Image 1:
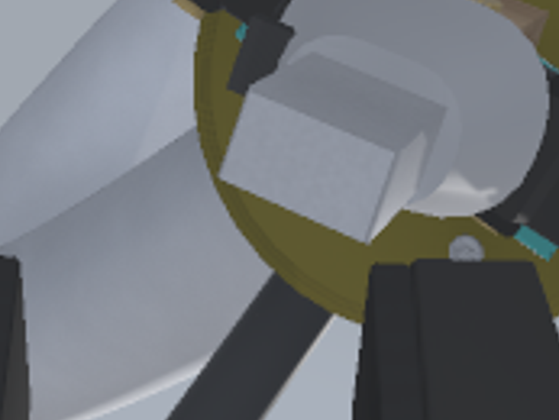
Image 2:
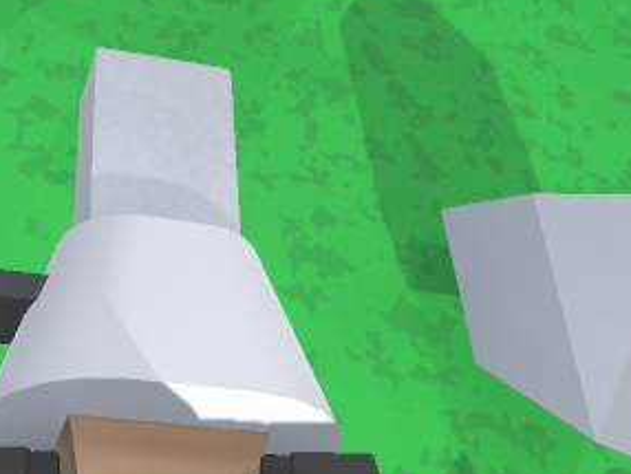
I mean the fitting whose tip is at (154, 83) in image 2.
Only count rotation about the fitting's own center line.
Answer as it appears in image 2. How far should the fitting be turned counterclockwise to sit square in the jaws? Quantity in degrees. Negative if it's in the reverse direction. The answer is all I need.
+14
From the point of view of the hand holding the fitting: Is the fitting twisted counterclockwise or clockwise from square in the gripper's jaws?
Clockwise
